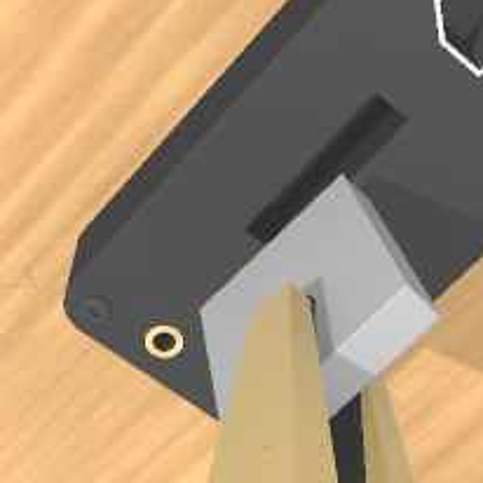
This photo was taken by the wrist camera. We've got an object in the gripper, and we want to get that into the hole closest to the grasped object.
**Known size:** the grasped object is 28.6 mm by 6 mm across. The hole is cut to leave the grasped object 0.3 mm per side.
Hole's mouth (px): (324, 175)
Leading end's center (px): (284, 254)
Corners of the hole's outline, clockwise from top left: (375, 92), (408, 119), (277, 253), (244, 229)
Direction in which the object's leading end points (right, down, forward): [-0.14, -0.35, 0.93]
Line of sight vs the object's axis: 24 degrees
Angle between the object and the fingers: 14 degrees

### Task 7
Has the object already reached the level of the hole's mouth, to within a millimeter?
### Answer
No
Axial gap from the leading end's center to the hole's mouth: 9.5 mm
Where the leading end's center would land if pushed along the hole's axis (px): (281, 223)
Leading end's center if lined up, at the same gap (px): (329, 205)

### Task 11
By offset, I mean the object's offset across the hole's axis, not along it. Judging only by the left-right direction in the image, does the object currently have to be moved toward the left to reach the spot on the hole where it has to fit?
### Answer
No

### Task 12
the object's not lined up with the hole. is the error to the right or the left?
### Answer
to the left

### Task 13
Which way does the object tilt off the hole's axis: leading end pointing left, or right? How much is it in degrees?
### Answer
7 degrees left

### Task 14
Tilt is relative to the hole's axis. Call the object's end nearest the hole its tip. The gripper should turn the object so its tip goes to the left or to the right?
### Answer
So the tip goes to the right.

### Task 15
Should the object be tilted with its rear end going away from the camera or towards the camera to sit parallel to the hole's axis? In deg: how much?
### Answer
6 degrees away

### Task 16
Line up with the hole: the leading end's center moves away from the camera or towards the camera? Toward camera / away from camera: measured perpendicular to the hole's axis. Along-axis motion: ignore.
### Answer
Towards

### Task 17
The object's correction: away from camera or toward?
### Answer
Toward the camera.

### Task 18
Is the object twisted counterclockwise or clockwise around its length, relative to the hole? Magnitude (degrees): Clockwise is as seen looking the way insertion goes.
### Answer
6 degrees clockwise

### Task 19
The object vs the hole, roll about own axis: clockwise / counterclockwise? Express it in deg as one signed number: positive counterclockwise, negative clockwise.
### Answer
-6
